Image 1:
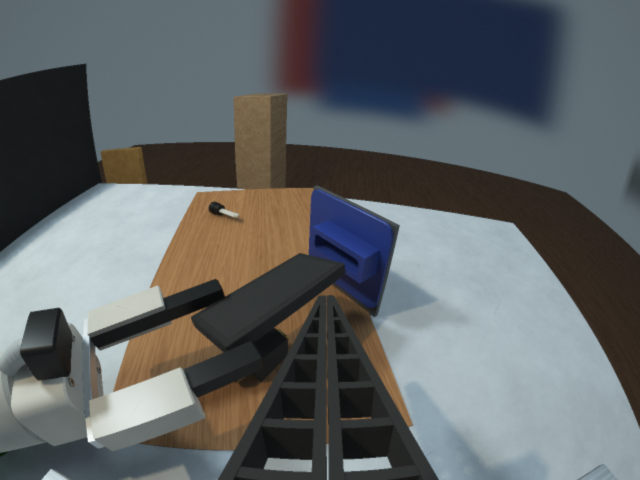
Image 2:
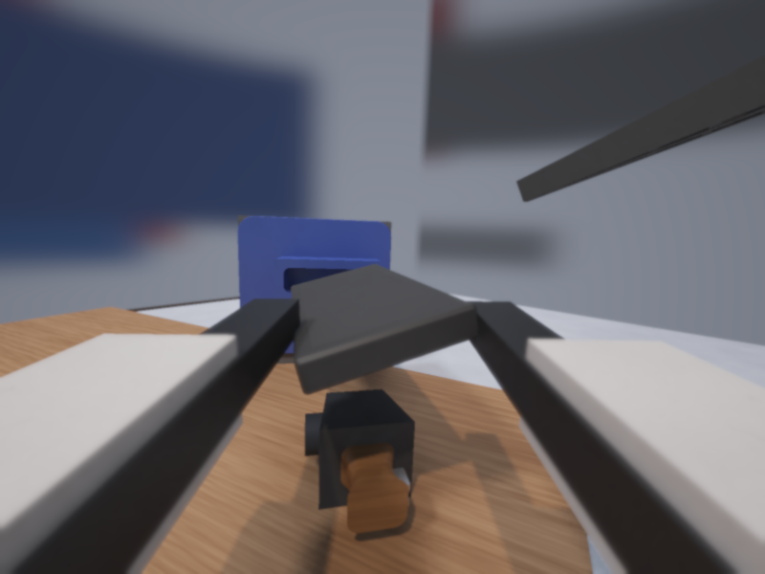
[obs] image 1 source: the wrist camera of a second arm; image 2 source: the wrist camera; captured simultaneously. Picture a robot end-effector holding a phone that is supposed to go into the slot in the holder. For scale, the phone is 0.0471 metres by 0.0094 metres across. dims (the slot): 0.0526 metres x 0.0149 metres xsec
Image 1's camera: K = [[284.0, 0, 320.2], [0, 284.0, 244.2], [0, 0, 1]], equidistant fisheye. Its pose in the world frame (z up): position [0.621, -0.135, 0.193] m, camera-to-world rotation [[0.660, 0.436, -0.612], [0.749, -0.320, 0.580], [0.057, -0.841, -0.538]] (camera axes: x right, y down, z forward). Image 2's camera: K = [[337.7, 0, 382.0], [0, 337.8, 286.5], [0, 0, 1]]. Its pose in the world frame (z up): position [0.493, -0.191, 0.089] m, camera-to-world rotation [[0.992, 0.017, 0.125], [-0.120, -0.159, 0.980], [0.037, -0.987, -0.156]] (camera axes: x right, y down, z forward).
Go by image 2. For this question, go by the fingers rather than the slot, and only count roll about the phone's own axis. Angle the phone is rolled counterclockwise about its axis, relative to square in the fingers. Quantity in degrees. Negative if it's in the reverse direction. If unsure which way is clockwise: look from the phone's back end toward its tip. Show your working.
Across its tip, its midline runs from [294, 294] to [376, 271]
Square in the fingers, that would run from [293, 283] to [377, 281]
So it's rolled about 14° counterclockwise
Final answer: 14
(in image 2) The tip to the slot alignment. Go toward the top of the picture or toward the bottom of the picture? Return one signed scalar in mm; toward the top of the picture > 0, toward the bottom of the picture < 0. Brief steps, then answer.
Tip at [336, 282], slot at [329, 281]
Gap along the axis ≈ 19.1 mm
Pushed straight in, it lands at [337, 277]
Its miss has a component of 3.2 px toward the top of the picture
Scale that way ≈ 1.68 px/mm
Offset = 3.2 / 1.68 = 1.9 mm
Final answer: -1.9
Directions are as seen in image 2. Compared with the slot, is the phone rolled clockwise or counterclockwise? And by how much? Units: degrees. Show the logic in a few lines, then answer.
Across its tip, its midline runs from [294, 294] to [376, 271]
Matched to the slot, that would run from [293, 282] to [377, 282]
So it's rolled about 15° counterclockwise
Final answer: 15° counterclockwise
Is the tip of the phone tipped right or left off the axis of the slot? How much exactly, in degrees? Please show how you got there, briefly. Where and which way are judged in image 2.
Tip at [336, 282]
50 mm back along its center line: [353, 301]
If it were straight, that would be at [335, 301]
The difference has a component of 18.6 px right
At about 2.56 px/mm, that's 18.6 / 2.56 = 7.3 mm
Its back end leans asin(7.3 / 50) = 8° that way, so its tip points left
Final answer: 8° left
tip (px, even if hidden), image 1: [321, 262]
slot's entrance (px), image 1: [335, 253]
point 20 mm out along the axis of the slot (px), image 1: [316, 262]
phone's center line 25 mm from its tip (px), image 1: [299, 277]
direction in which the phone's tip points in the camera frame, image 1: [0.64, -0.38, 0.66]
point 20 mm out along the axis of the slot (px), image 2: [327, 286]
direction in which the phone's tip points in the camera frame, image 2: [-0.26, -0.17, 0.95]
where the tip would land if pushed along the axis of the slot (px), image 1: [339, 254]
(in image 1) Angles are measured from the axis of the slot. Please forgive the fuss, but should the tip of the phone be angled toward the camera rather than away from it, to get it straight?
Yes
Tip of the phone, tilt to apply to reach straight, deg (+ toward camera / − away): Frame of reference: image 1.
6°
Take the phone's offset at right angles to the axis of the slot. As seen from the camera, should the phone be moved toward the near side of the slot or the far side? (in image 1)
far
